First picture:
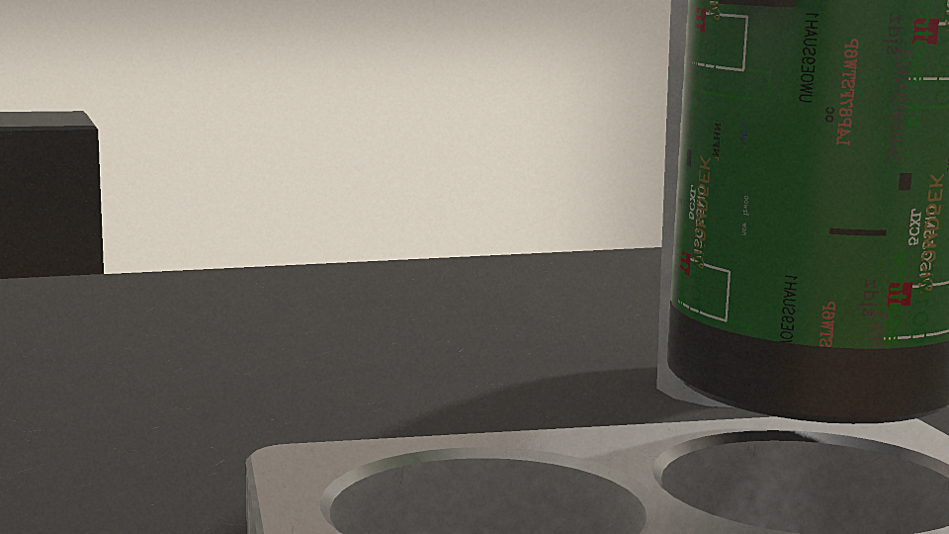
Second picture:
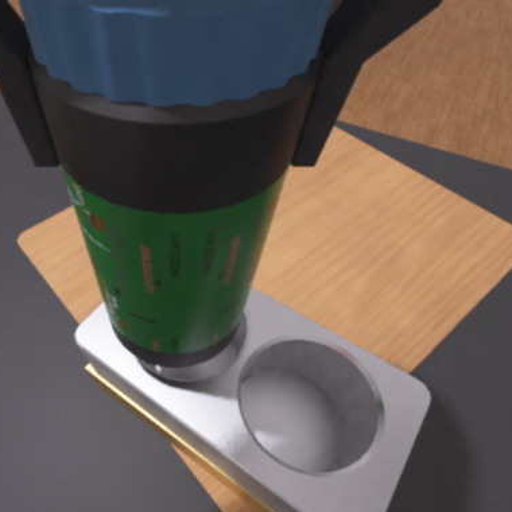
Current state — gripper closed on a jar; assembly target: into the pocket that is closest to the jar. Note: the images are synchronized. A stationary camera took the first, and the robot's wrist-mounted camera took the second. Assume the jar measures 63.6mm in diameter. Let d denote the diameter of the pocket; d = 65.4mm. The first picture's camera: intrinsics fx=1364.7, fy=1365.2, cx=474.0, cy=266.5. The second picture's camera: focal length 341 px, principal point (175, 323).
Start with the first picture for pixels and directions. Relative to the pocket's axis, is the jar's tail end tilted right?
Yes
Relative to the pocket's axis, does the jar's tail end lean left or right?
Right
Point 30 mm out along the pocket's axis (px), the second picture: (188, 290)
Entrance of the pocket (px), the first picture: (812, 477)
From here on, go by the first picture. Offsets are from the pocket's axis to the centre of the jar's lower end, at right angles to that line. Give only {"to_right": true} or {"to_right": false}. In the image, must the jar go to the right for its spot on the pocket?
{"to_right": true}
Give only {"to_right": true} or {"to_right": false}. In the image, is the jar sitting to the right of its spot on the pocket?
{"to_right": false}
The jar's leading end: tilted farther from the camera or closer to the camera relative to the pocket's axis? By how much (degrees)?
2.4 degrees farther
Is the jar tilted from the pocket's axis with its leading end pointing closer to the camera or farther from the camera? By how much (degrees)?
2.4 degrees farther
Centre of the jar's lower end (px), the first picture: (811, 378)
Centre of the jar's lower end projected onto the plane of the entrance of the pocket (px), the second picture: (176, 328)
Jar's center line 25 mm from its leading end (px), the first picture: (820, 268)
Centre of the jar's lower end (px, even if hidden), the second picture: (175, 309)
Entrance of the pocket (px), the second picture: (187, 321)
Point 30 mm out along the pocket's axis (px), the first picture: (820, 343)
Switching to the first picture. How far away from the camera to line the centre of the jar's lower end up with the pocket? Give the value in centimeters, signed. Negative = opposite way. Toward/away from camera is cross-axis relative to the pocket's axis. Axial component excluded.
-0.78
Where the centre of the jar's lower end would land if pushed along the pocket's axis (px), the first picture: (806, 466)
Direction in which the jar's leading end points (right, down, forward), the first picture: [-0.03, 0.97, 0.23]
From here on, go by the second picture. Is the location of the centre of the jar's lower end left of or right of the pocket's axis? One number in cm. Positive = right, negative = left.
-0.64
